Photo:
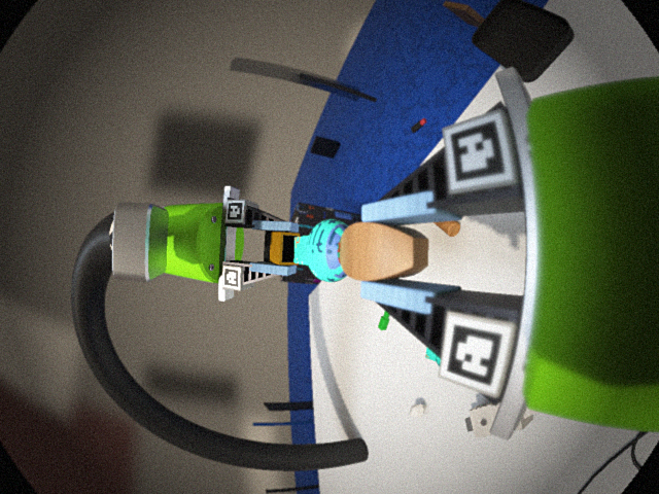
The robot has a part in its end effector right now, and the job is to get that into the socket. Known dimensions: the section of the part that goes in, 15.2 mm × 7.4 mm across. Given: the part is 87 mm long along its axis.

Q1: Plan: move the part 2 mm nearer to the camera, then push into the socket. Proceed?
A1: Not yet. Swing the part's tail end 3° toward the bottom of the picture, pivoting on its tip. Then make that move, and guide it straight in.
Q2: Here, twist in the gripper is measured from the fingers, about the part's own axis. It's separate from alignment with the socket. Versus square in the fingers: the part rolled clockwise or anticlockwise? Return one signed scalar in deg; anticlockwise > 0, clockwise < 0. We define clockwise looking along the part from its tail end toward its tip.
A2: 0
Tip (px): [299, 250]
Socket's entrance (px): [289, 248]
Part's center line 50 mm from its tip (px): [349, 251]
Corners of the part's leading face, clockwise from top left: [294, 237], [305, 238], [304, 262], [294, 262]
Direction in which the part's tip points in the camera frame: [-0.52, 0.00, 0.85]
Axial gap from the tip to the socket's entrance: 12 mm
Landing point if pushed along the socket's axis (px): [292, 249]
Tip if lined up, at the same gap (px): [297, 250]
